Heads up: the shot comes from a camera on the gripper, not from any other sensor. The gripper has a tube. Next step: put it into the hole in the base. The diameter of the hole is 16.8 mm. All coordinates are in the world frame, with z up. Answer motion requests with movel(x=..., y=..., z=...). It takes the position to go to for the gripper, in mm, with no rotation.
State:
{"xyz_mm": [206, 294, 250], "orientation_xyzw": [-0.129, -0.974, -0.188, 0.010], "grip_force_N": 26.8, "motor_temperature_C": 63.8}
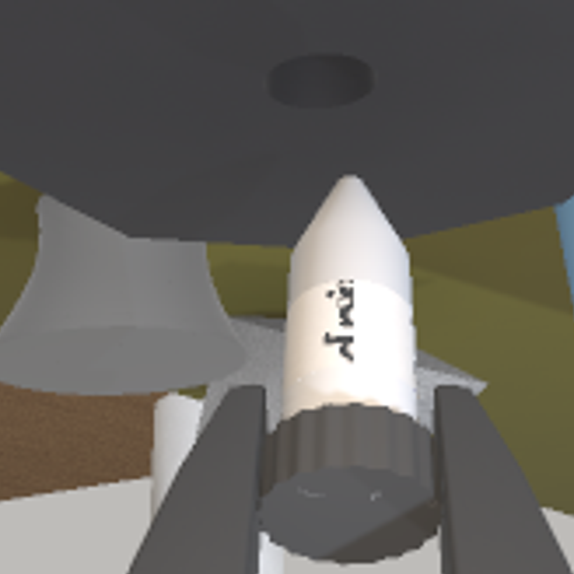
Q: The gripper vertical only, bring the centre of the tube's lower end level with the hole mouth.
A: movel(x=206, y=294, z=235)
